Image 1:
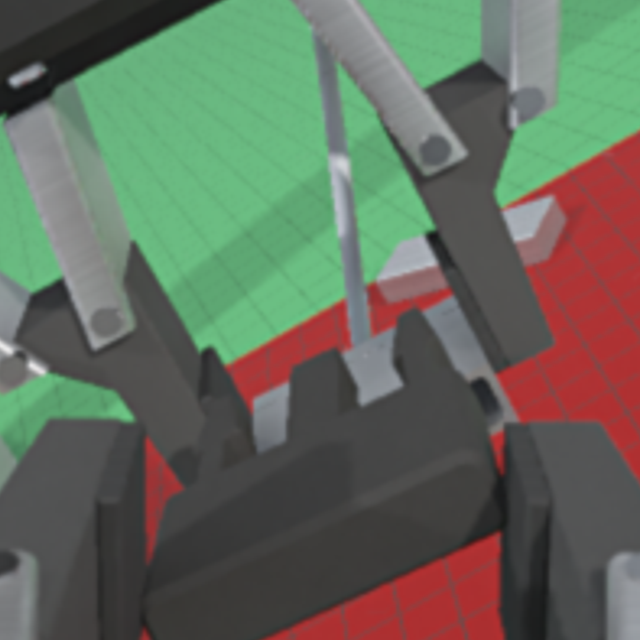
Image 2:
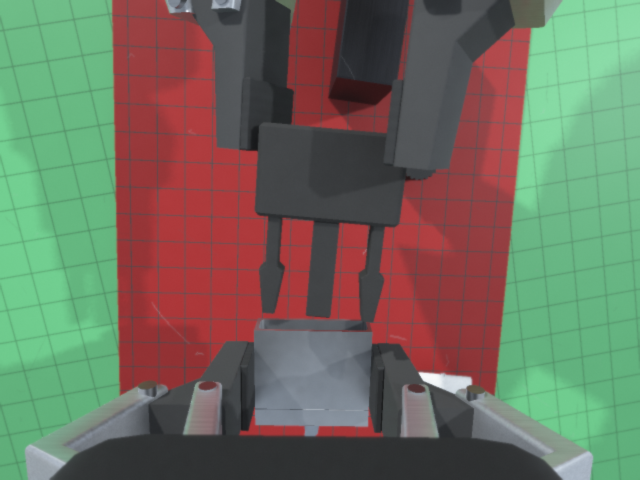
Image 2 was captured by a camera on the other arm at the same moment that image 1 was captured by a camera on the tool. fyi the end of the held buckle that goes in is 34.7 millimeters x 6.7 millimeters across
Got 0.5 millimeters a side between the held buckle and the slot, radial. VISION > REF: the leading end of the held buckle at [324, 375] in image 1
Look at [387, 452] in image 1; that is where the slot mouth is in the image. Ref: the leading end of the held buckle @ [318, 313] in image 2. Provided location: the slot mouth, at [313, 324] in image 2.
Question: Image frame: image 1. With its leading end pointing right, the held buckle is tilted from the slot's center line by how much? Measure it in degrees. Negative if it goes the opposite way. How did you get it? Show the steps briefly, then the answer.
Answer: Leading end at [324, 375]
50 mm back along its center line: [323, 562]
If it were straight, that would be at [351, 544]
The difference has a component of 31.4 px left
At about 10.01 px/mm, that's 31.4 / 10.01 = 3.1 mm
Its rear end leans asin(3.1 / 50) = 4° that way, so its leading end points right
=> 4

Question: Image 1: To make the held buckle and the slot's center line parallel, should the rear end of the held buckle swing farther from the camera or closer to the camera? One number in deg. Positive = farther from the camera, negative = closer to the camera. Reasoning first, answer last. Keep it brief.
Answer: If it were straight, the held buckle would be seen about 20° from end-on
It's seen about 22° from end-on
Its rear end leans 22 - 20 = 2° farther from the camera, so its leading end points closer to the camera
=> -2

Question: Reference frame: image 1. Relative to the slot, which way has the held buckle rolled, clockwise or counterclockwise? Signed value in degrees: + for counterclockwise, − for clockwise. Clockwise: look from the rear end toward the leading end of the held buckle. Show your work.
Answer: Across its leading end, its midline runs from [221, 424] to [429, 326]
Matched to the slot, that would run from [222, 426] to [428, 324]
So it's rolled about 1° clockwise
=> -1

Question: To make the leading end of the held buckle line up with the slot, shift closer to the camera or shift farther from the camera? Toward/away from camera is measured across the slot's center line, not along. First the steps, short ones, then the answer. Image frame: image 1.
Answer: Image 1: leading end at [324, 375], slot at [387, 452]
Image 2: leading end at [318, 313], slot at [313, 324]
Let g be the gap along the axis, d the offset away from image 1's camera, and s the offset to the right in image 1
s ≈ -6.4 mm
In image 1 it looks -11.8 mm out along the axis: 0.39 g + 0.92 d + 0.04 s = -11.8
In image 2 it looks 3.3 mm out along the axis: 0.91 g + 0.39 d + 0.11 s = 3.3
Solving: g = 11.9 mm, d = -17.6 mm
=> farther

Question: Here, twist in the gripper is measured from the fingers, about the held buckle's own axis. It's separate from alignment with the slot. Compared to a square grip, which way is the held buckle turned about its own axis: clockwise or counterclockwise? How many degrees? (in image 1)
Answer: counterclockwise, 27 degrees

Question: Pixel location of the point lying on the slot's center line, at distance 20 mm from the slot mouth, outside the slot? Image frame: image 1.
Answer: [402, 512]

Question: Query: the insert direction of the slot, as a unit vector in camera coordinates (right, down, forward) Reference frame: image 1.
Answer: [-0.06, -0.13, 0.99]

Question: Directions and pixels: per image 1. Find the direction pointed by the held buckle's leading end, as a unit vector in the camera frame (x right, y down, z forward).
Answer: [-0.01, -0.17, 0.99]

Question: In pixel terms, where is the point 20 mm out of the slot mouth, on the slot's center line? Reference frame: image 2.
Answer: [314, 267]

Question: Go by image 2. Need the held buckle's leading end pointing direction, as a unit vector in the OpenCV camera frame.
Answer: [-0.09, 0.97, 0.21]

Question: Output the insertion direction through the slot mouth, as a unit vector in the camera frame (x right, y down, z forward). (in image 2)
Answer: [-0.02, 0.97, 0.22]

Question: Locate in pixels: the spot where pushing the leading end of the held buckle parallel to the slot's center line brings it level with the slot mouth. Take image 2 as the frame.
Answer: [317, 351]

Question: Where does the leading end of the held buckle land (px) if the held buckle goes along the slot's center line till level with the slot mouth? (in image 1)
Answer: [320, 347]
